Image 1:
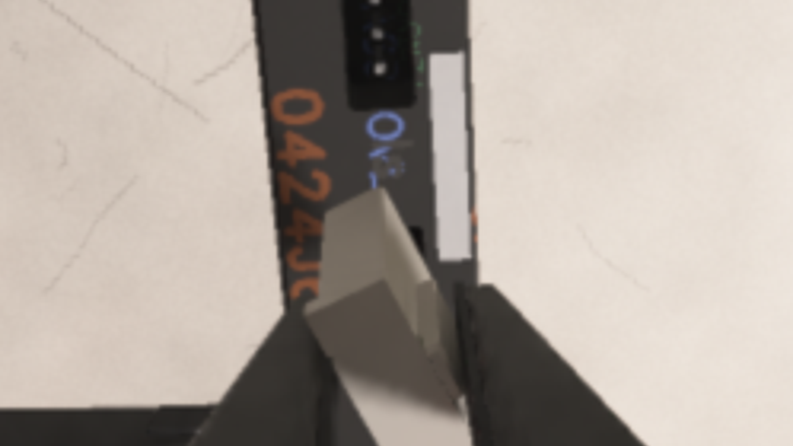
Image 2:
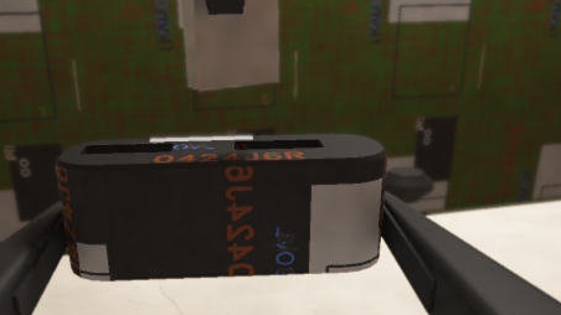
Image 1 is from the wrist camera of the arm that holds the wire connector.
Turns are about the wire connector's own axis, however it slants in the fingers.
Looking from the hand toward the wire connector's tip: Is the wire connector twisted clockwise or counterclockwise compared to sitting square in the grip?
Counterclockwise

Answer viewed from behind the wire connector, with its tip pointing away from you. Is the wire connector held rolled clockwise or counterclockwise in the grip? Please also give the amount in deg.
23° counterclockwise

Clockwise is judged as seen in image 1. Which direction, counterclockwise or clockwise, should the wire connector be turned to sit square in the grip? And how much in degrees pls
23° clockwise

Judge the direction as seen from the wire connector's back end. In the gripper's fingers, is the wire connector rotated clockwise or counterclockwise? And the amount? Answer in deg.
23° counterclockwise
